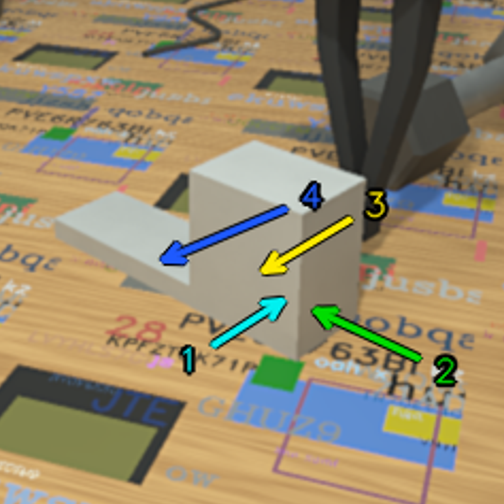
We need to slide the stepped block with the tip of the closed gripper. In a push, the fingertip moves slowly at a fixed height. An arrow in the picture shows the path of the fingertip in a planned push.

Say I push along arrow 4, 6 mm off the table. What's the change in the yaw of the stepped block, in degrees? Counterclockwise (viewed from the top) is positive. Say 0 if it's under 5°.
28
